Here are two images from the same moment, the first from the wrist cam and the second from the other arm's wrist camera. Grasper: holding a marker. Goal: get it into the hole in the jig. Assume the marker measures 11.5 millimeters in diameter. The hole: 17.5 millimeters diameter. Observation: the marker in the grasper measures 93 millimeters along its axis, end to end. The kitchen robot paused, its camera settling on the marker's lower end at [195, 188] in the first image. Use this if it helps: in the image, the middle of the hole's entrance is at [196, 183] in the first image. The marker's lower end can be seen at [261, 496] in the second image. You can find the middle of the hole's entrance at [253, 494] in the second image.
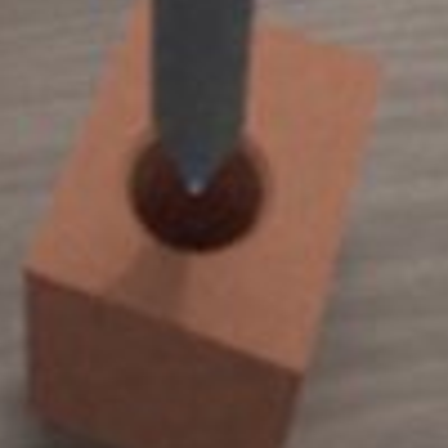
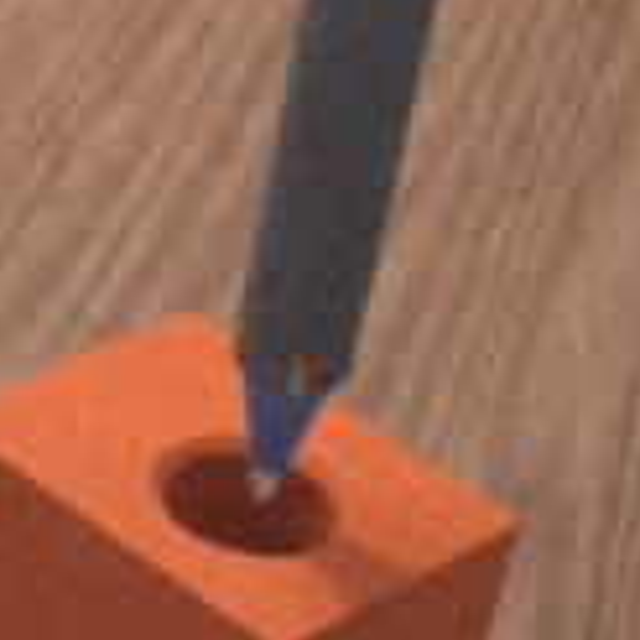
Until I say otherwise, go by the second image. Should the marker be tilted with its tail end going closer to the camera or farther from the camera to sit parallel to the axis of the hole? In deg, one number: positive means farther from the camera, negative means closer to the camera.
3
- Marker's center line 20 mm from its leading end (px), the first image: [198, 103]
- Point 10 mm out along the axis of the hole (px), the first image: [201, 142]
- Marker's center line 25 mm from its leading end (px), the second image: [308, 280]
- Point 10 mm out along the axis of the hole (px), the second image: [273, 408]
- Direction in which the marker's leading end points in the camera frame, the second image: [-0.09, 0.73, 0.67]
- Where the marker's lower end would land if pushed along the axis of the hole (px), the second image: [260, 498]
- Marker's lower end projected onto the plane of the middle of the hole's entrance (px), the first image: [195, 189]
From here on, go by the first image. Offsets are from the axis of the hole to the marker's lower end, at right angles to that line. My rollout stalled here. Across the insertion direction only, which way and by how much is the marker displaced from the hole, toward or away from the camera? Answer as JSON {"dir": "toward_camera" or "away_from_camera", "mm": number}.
{"dir": "toward_camera", "mm": 0.8}
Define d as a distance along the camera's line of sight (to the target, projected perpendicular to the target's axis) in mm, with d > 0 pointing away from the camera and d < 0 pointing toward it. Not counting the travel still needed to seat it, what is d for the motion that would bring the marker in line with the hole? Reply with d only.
0.8
